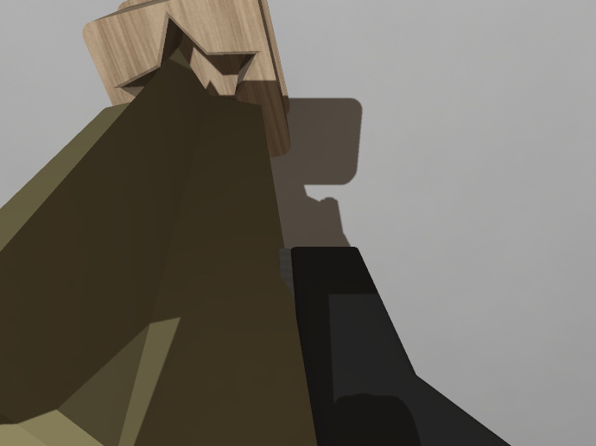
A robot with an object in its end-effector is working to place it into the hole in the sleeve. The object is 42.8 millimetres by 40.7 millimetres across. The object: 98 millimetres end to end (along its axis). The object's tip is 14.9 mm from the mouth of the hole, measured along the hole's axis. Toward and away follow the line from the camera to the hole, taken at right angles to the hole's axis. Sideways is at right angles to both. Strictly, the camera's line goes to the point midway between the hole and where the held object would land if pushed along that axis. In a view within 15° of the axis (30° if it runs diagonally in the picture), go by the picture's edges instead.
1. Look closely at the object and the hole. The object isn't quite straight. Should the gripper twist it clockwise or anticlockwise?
anticlockwise

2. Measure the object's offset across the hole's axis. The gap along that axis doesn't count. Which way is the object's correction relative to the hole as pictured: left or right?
Left

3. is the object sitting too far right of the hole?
yes

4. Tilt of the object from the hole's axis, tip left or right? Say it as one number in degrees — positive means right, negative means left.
-1

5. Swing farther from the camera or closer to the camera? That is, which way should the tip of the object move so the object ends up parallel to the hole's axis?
Closer

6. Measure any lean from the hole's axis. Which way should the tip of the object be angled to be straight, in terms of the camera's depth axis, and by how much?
Toward the camera, 4°

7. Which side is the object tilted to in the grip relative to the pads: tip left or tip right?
Left

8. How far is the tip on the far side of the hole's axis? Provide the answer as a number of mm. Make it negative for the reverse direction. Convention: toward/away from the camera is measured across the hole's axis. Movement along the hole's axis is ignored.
5.3

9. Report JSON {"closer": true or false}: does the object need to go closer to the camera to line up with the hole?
{"closer": true}
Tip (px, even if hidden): (186, 129)
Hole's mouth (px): (193, 94)
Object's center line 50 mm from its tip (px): (153, 220)
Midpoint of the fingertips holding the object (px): (136, 299)
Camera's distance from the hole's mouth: 13.4 cm
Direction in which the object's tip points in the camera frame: [-0.05, -0.44, 0.90]
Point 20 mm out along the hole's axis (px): (183, 116)
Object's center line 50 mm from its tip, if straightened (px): (142, 231)
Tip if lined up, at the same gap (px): (186, 109)
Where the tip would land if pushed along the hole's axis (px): (193, 111)
